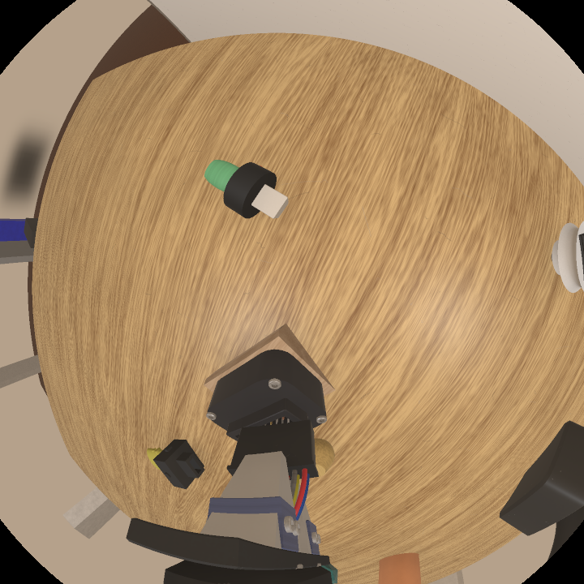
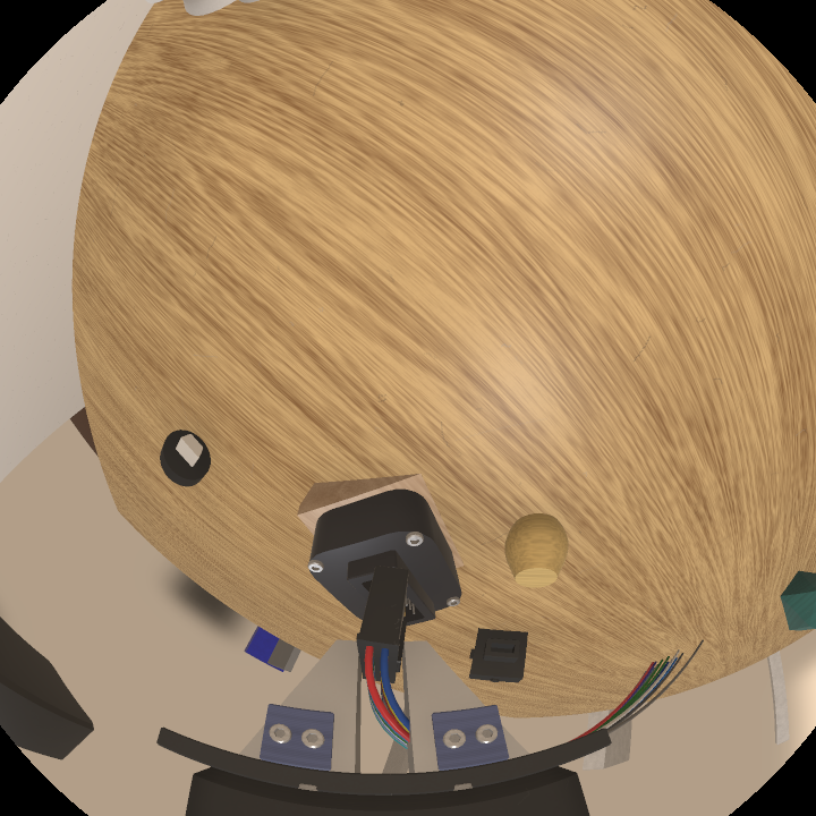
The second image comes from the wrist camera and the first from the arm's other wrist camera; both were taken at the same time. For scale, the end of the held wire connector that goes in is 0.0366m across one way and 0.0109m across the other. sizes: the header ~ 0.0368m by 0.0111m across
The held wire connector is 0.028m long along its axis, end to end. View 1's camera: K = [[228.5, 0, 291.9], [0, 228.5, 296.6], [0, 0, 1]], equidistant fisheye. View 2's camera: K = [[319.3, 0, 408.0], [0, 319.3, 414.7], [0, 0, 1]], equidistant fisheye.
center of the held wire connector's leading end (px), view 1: (277, 431)
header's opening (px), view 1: (264, 431)
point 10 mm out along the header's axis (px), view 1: (263, 447)
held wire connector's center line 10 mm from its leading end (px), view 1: (275, 445)
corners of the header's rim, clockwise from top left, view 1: (234, 436), (284, 416), (298, 425), (248, 444)
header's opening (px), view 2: (395, 602)
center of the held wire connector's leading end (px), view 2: (390, 596)
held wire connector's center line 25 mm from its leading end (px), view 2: (379, 657)
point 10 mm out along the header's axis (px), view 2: (397, 625)
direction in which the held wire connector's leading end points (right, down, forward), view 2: [0.11, -0.42, 0.90]
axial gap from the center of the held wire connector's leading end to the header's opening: 2 mm
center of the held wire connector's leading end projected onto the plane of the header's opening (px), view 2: (390, 592)
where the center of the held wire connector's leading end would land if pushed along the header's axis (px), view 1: (277, 428)

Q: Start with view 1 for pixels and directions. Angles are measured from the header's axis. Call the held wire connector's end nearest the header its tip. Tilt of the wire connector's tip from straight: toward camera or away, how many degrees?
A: Away, 10.6°

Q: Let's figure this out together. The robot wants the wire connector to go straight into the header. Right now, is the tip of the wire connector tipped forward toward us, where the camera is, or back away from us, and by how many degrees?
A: Back away from us, 10.6 degrees.

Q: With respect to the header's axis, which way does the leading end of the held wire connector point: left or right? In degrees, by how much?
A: right, 3.2 degrees

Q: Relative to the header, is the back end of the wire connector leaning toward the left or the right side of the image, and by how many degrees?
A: Toward the left side, 3.2 degrees

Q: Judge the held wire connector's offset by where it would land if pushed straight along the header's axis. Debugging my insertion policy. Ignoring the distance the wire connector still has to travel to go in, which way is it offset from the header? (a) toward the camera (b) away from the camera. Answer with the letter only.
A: a

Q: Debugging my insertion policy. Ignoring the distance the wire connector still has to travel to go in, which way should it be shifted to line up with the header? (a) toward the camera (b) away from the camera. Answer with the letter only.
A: b

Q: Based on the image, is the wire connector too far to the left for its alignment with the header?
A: No

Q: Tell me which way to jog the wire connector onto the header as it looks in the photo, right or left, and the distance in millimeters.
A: Left, 7 millimeters

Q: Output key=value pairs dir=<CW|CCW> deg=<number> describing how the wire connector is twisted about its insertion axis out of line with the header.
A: dir=CW deg=24.7

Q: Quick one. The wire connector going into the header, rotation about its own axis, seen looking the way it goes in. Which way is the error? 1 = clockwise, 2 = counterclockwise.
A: 1
